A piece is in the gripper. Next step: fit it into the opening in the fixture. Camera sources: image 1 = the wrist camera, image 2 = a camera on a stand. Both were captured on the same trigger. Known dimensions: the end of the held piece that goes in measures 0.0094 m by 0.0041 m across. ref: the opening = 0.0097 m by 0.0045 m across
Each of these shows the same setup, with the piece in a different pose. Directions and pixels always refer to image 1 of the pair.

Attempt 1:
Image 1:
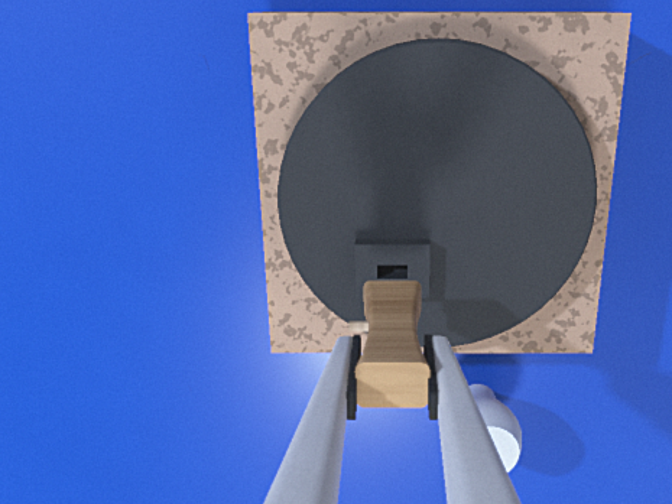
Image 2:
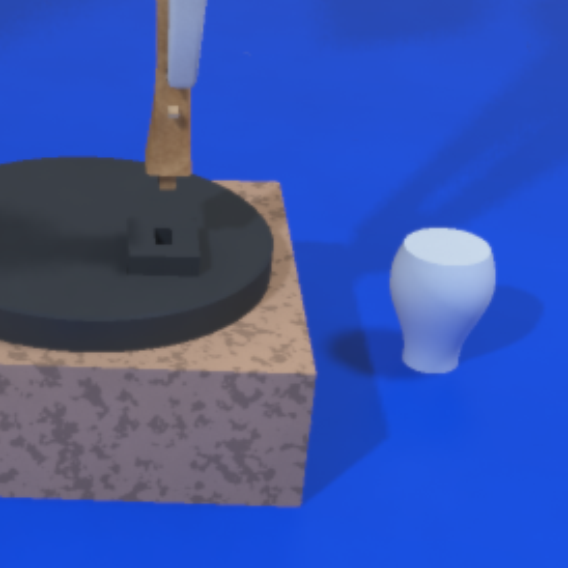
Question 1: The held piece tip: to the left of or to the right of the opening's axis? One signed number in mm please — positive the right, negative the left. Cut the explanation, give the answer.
0.0
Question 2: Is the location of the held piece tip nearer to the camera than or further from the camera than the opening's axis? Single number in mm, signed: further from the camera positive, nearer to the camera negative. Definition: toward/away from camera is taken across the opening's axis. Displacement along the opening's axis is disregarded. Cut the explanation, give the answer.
0.0
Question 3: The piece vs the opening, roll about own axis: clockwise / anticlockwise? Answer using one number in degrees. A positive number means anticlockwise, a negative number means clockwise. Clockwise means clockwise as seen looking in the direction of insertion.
0
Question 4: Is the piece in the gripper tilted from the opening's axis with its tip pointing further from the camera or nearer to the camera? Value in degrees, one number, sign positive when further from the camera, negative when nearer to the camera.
0
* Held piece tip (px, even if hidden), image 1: [392, 291]
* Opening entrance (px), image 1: [392, 272]
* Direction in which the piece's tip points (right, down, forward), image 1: [0.00, -0.34, 0.94]

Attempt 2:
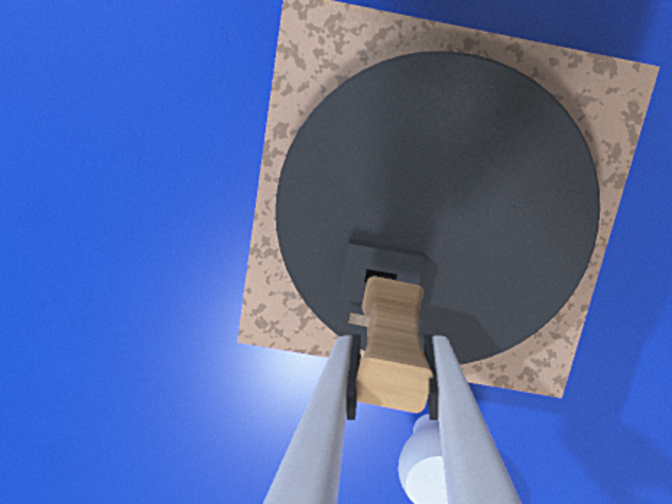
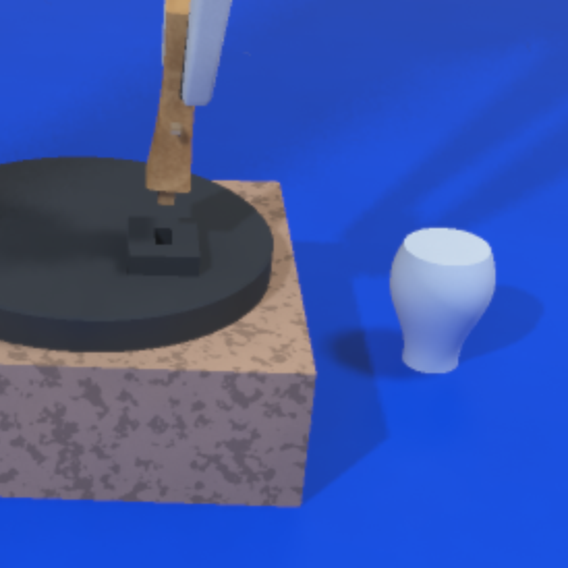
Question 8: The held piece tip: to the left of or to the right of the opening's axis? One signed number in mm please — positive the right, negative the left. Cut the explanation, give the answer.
3.5
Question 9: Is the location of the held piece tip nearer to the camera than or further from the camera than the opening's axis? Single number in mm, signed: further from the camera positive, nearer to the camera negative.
0.8
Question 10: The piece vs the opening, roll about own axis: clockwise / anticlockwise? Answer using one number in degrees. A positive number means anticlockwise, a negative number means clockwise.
-2
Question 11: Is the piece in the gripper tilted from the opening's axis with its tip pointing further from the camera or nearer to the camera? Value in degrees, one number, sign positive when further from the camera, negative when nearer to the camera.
-3
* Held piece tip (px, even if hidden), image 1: [392, 291]
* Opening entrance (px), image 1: [381, 278]
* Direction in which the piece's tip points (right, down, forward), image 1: [0.00, -0.34, 0.94]
